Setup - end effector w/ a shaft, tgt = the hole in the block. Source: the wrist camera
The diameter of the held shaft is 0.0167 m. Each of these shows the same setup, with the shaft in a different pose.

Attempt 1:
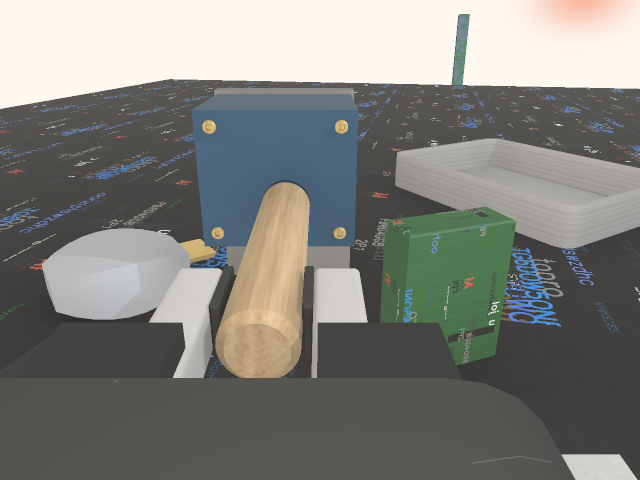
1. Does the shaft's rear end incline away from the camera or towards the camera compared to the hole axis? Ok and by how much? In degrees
0 degrees
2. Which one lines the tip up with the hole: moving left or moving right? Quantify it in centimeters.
0.0 cm
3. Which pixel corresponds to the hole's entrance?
[286, 203]

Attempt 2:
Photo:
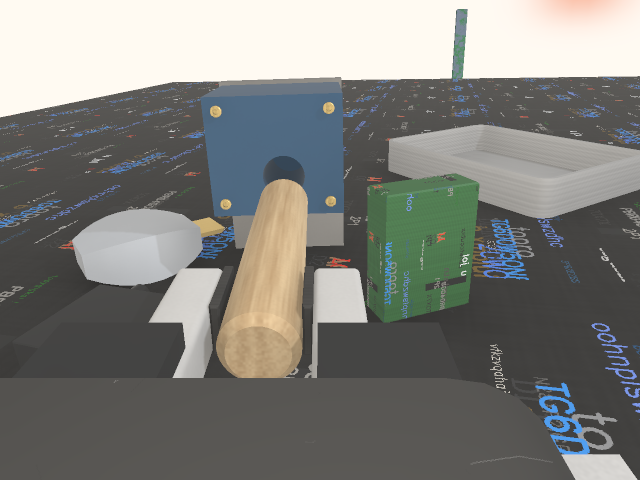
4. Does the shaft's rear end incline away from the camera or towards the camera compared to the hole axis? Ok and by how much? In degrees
Away, 1 degree
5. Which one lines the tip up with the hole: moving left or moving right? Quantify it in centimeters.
Left, 0.2 cm
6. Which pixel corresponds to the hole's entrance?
[283, 176]

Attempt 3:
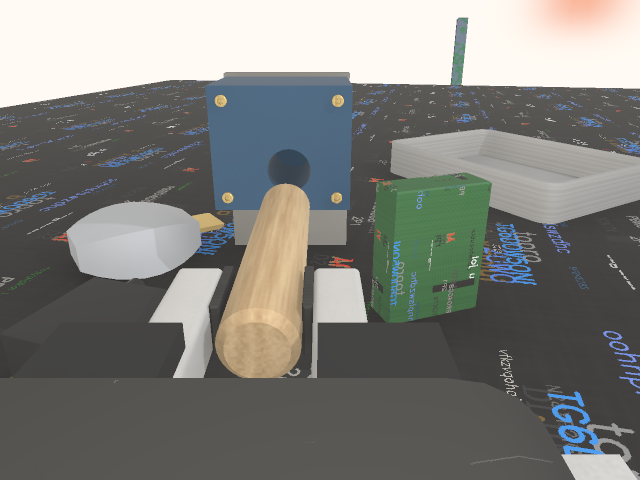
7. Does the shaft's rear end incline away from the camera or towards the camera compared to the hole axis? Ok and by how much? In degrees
0 degrees
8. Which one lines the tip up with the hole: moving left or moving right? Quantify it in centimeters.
Left, 0.2 cm
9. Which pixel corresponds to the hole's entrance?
[288, 170]

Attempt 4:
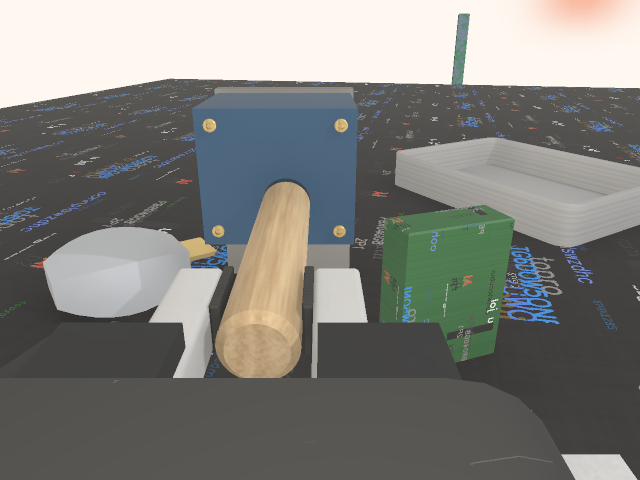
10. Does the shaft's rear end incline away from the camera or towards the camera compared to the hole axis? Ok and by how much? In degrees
0 degrees
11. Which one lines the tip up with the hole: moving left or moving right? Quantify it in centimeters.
0.0 cm
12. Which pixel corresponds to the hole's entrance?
[286, 201]

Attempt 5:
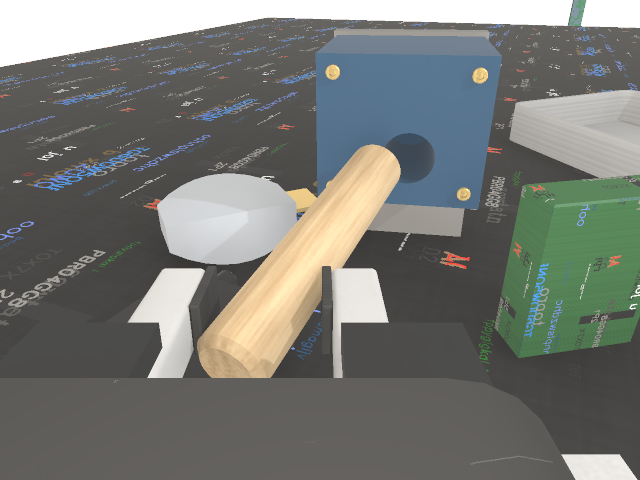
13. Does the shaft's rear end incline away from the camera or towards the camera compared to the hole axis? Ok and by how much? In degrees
Away, 11 degrees
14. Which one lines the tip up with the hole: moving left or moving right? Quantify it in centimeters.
Right, 0.9 cm
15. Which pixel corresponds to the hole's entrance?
[408, 158]

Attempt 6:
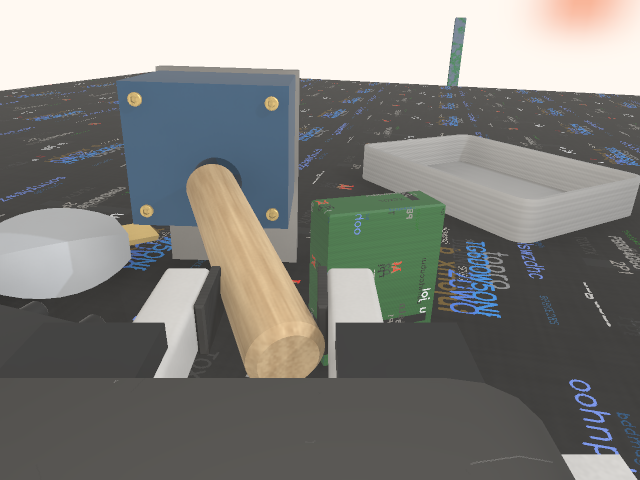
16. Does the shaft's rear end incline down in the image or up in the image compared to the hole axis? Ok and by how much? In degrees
Down, 7 degrees
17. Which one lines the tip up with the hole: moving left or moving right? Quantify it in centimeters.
Right, 0.2 cm
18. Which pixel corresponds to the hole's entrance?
[216, 182]

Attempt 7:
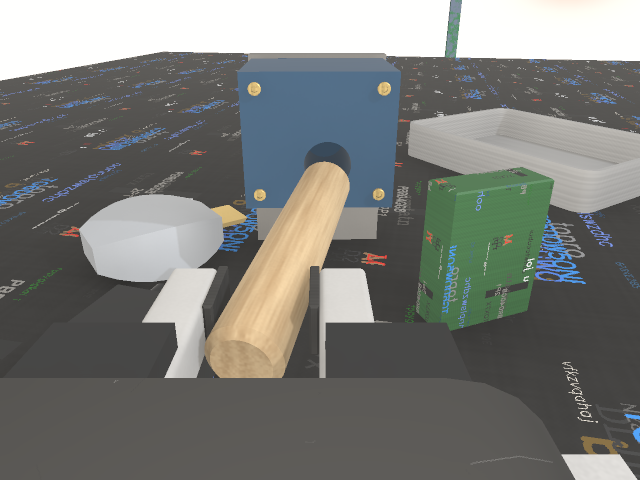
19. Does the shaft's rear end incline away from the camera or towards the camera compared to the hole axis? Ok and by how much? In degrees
Away, 4 degrees
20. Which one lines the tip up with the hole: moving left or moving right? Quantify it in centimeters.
Right, 0.1 cm
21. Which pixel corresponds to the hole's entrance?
[327, 165]

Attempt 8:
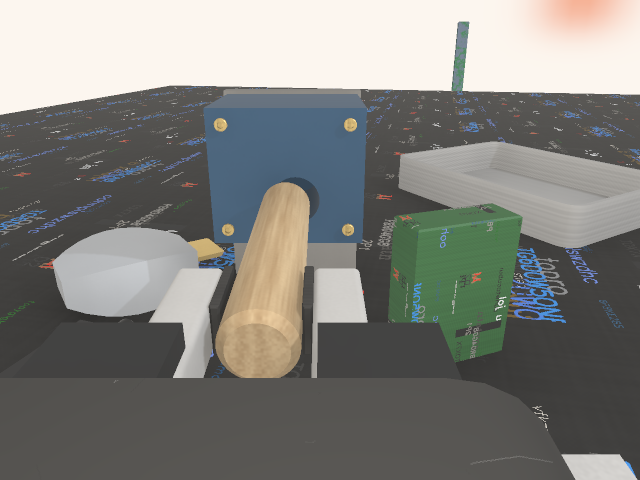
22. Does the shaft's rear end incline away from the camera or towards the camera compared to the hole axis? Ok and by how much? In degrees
Away, 1 degree
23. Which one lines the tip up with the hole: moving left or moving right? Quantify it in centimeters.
Right, 0.3 cm
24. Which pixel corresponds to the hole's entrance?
[295, 200]
